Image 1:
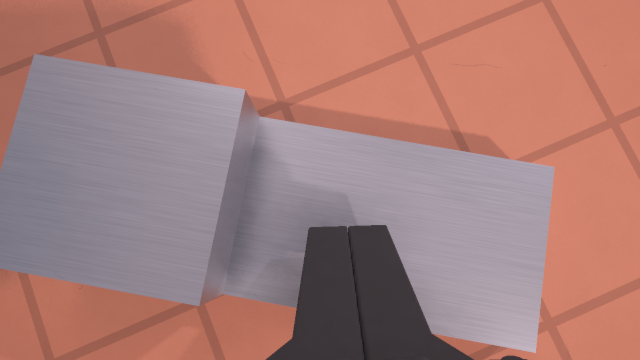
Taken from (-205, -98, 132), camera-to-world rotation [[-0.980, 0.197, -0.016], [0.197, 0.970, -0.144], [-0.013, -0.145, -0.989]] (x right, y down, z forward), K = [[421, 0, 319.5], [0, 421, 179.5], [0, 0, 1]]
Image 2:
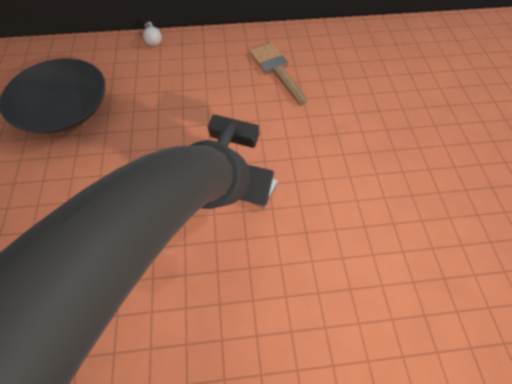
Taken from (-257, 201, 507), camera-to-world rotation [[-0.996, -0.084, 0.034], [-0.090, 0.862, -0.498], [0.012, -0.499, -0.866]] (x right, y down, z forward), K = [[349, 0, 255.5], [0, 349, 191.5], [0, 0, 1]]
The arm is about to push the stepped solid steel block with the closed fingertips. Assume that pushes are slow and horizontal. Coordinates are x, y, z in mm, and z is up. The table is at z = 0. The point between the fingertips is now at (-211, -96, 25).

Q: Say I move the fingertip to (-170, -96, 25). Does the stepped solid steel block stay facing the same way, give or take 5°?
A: No.

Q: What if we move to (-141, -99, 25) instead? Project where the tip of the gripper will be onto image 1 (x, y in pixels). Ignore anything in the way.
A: (69, 289)

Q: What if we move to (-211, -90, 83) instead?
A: (392, 307)
